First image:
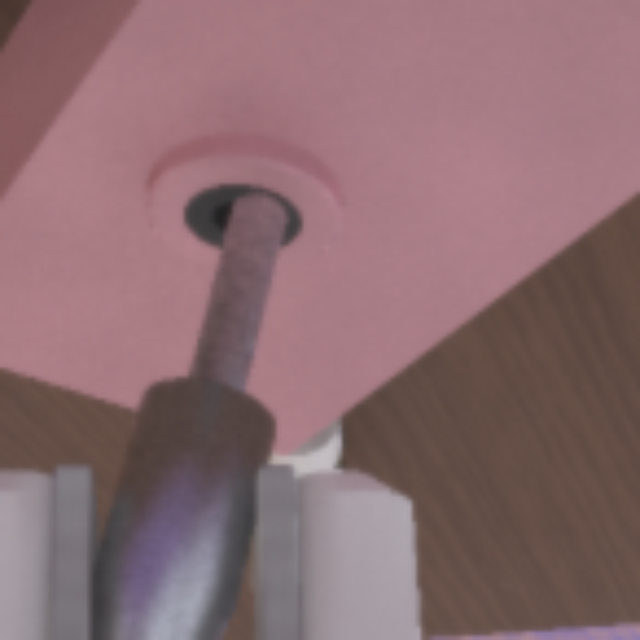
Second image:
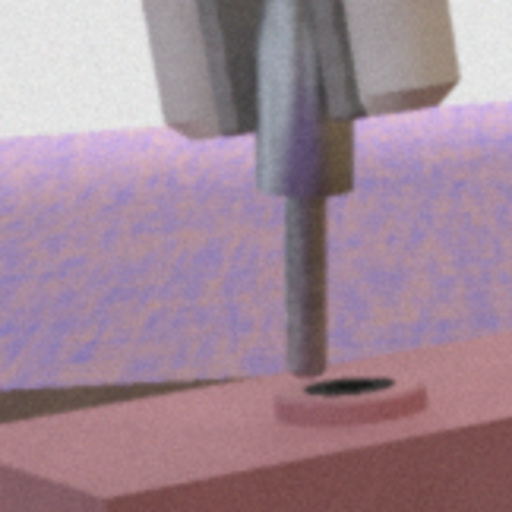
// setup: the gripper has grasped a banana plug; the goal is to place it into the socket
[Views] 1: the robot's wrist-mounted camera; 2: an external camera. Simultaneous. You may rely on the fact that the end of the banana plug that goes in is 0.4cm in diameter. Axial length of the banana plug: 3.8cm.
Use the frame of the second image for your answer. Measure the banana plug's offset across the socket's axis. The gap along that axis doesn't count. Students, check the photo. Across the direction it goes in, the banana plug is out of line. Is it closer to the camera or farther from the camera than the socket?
Closer

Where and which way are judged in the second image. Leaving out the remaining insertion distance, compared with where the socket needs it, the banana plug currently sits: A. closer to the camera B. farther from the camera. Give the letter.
A

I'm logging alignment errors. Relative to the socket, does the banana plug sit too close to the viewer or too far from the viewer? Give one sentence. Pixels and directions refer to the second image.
It sits too close to the viewer.

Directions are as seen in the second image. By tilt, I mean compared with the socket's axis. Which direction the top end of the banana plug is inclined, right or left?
It is inclined to the right.

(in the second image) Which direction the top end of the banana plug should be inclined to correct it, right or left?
It should be inclined to the left.

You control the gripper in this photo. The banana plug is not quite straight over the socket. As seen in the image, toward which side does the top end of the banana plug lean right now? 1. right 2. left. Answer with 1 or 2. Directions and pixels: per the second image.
1

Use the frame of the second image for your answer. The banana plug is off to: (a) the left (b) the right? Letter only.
a

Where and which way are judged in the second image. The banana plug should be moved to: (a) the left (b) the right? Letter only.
b

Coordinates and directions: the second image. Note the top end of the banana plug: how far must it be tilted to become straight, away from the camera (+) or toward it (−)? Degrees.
5°

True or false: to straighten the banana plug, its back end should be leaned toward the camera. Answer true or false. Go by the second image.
false

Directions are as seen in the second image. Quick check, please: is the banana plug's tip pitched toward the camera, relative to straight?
No
